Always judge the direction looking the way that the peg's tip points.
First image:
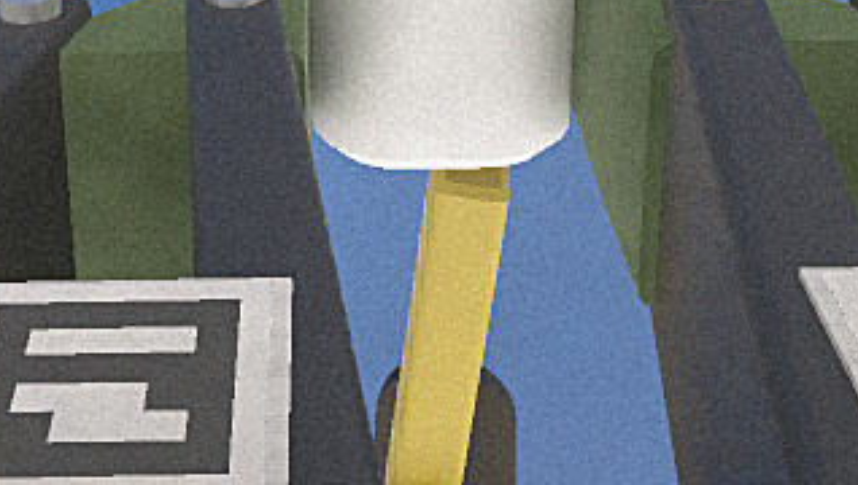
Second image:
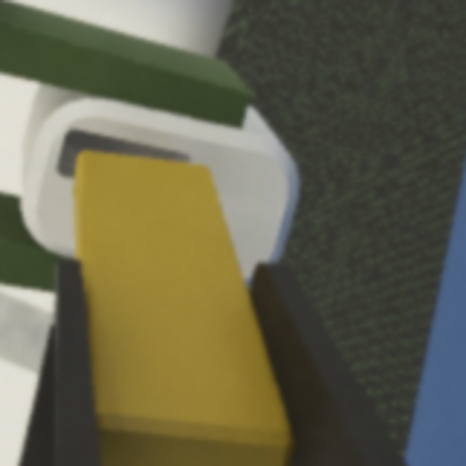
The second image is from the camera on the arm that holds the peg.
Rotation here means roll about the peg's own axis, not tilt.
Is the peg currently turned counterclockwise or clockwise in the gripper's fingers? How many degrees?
clockwise, 6°
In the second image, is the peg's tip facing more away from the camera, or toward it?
away
